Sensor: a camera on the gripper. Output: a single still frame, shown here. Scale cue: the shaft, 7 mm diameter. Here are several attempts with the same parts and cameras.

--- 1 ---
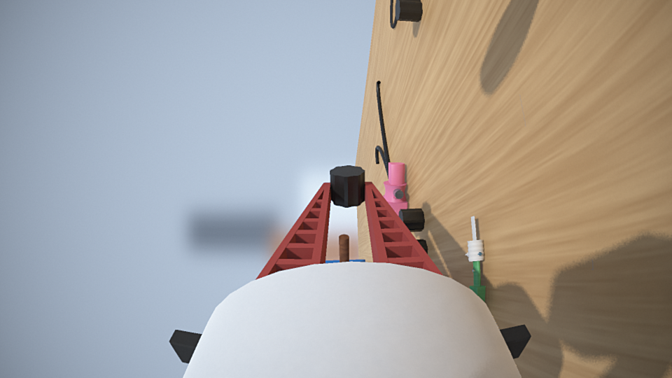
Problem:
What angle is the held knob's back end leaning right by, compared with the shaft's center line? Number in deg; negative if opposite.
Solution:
0

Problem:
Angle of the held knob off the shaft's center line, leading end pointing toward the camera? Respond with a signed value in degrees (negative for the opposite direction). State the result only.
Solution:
0

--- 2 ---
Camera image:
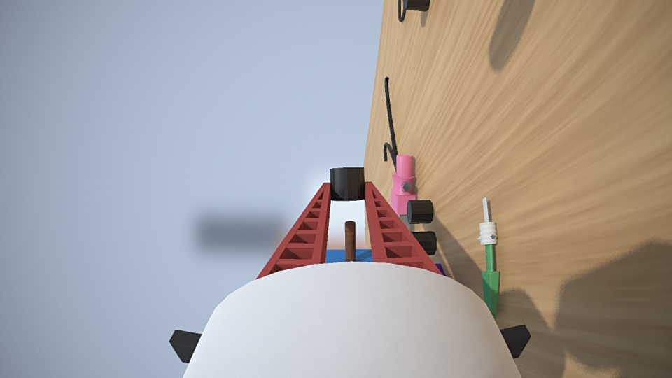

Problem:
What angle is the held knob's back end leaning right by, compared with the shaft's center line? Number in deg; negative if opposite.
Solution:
-1

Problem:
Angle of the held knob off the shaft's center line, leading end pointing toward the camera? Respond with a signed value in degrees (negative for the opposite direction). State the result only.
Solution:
20

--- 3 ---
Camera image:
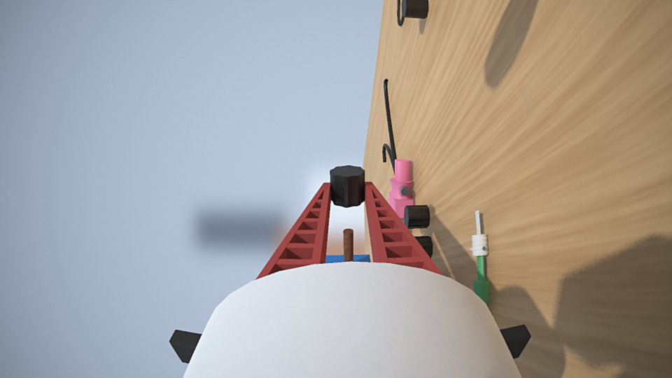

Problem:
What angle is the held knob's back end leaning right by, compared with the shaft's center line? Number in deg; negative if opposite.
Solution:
0

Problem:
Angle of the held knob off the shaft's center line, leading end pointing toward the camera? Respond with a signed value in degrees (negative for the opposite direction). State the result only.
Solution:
0

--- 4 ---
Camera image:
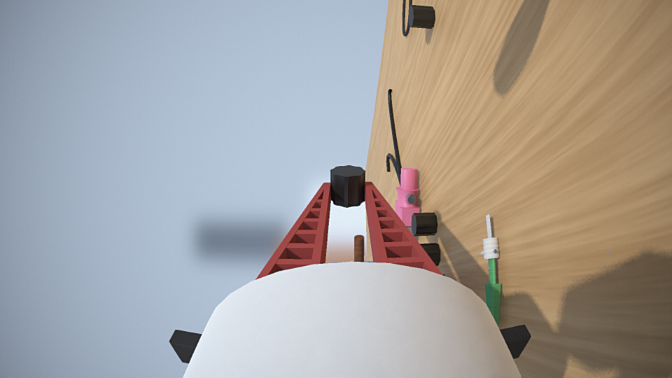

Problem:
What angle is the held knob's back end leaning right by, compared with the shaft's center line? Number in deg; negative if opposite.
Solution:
1

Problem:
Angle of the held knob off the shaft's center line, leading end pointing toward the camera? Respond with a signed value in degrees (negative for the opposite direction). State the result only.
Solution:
-2

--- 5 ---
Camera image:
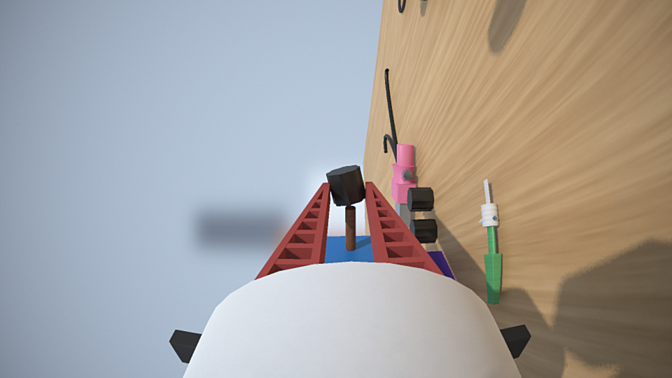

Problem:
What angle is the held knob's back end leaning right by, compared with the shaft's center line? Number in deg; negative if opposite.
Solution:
-13

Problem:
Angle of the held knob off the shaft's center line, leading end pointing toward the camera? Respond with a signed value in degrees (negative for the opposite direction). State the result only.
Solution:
7

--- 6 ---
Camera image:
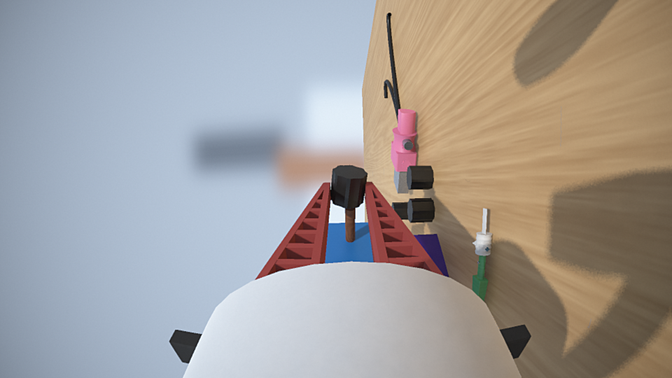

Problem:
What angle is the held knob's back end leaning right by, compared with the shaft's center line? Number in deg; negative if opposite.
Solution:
7

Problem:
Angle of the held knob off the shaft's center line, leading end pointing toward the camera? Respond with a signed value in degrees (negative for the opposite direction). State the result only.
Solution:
13

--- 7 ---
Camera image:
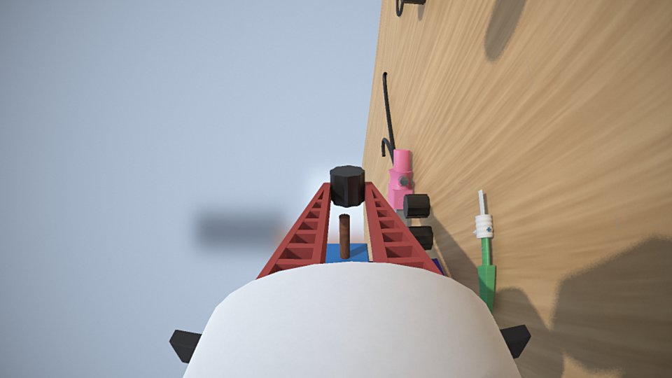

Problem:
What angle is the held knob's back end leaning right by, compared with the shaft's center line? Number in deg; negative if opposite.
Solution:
0

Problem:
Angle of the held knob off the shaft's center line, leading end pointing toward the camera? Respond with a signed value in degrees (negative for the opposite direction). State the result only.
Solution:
0

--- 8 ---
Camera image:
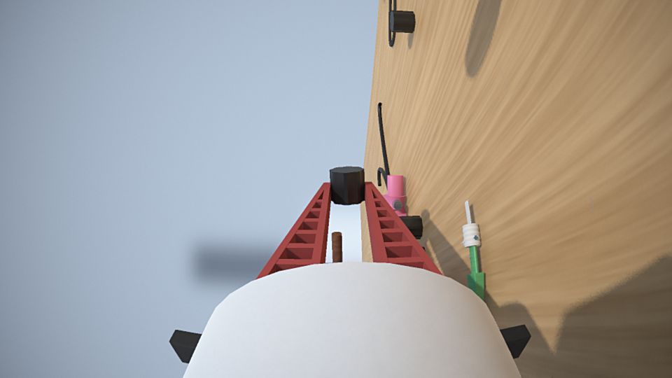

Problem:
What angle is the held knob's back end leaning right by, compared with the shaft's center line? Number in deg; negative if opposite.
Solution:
-1

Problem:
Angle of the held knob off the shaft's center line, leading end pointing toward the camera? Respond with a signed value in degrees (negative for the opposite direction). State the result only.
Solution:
1
